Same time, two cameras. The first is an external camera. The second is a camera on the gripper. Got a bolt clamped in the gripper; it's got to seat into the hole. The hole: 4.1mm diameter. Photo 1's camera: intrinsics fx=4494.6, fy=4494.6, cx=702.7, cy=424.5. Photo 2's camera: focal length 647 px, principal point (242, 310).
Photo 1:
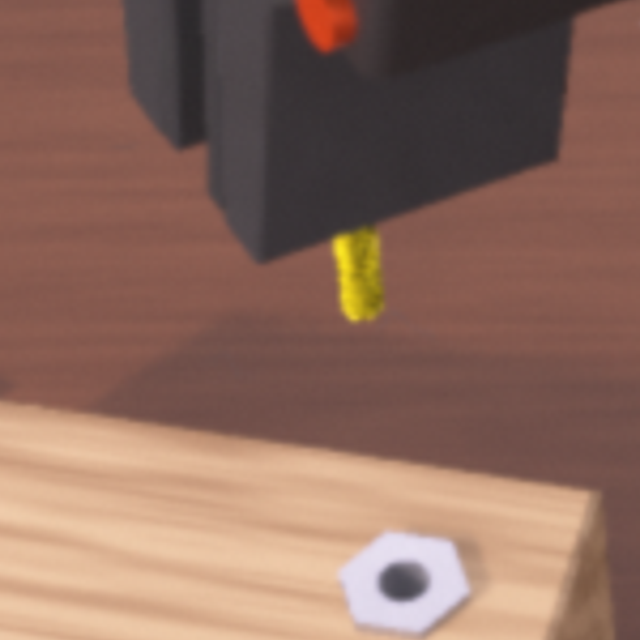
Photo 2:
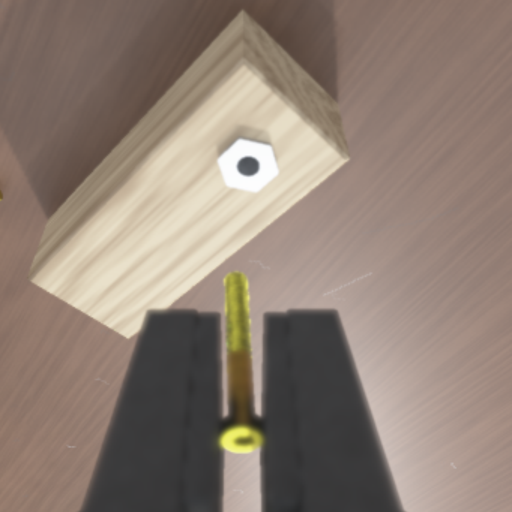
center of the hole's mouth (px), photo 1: (403, 581)
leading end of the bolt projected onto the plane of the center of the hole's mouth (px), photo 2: (237, 162)
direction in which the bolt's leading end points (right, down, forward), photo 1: [0.02, 0.63, 0.78]
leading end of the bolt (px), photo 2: (235, 279)
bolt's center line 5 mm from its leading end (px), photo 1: (358, 257)
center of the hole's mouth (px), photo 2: (248, 166)
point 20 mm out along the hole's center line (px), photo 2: (249, 242)
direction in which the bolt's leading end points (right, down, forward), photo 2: [-0.03, -0.69, 0.72]
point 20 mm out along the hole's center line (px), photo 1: (378, 406)
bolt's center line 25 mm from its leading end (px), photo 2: (242, 438)
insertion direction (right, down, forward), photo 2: [0.00, -0.70, 0.72]
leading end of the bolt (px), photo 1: (363, 304)
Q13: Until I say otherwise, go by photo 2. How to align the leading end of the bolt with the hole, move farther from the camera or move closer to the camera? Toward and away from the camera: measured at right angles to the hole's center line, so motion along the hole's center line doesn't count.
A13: farther
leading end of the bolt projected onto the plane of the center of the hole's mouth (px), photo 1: (400, 561)
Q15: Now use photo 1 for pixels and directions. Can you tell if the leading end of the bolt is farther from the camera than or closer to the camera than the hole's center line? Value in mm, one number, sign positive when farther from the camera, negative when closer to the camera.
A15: +2.0
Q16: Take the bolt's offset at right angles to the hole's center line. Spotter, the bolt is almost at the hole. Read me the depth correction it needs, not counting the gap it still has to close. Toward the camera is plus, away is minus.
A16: +2.0 mm
